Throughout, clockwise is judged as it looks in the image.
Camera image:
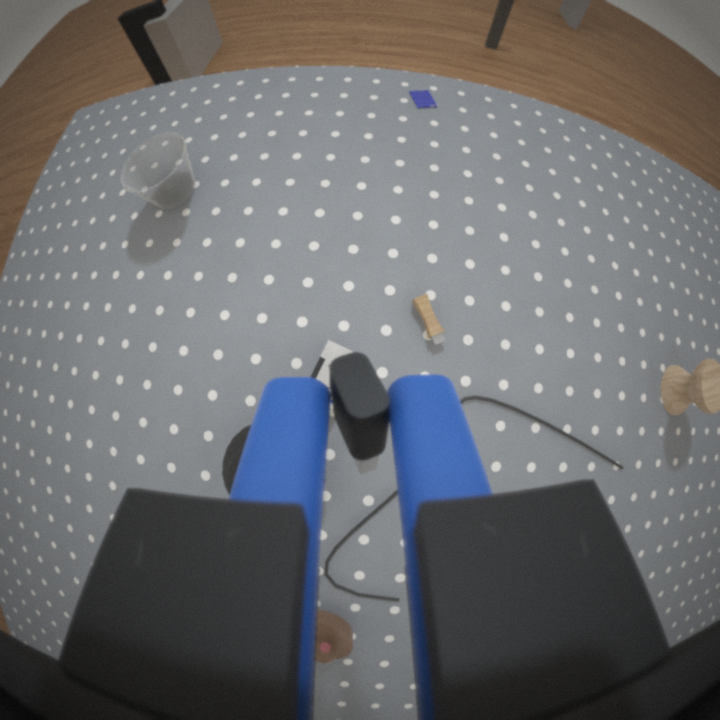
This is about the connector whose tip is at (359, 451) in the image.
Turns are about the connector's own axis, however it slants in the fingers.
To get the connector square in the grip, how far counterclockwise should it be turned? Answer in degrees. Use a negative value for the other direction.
-22
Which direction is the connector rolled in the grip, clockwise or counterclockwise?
counterclockwise
